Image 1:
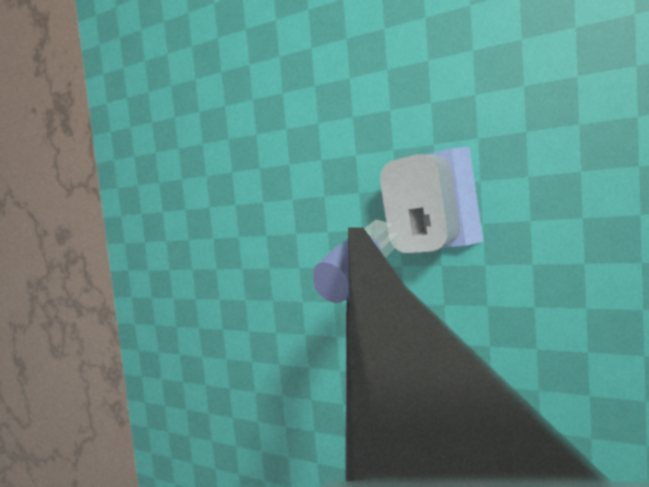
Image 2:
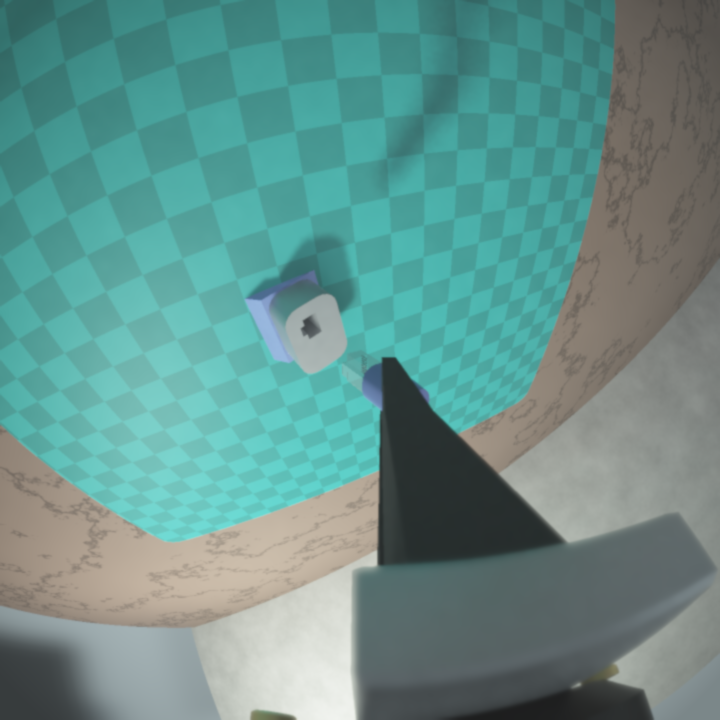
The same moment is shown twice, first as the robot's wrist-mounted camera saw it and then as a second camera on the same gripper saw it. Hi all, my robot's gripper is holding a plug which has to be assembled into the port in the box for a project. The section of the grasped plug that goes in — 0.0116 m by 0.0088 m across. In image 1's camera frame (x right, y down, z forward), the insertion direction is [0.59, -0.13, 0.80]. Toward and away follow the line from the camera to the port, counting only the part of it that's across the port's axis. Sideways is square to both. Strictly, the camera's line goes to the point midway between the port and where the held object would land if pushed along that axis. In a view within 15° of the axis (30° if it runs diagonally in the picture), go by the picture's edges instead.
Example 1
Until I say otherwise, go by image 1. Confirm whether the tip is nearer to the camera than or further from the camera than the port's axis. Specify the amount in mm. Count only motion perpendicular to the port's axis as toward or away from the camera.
0.4 mm nearer
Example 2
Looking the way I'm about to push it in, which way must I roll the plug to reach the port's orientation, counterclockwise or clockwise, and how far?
Counterclockwise, 21°.
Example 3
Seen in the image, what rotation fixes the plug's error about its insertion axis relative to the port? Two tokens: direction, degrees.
anticlockwise 21
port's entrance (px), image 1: (417, 221)
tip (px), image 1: (383, 236)
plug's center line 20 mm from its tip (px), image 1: (357, 259)
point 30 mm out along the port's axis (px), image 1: (385, 230)
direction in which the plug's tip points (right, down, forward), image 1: [0.54, -0.36, 0.76]
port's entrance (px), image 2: (312, 326)
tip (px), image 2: (353, 365)
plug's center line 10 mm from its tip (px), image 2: (368, 375)
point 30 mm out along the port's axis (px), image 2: (350, 361)
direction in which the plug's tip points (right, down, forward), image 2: [-0.55, -0.36, 0.76]
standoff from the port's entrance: 33.7 mm
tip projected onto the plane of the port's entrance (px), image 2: (310, 324)
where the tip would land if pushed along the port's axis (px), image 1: (419, 225)
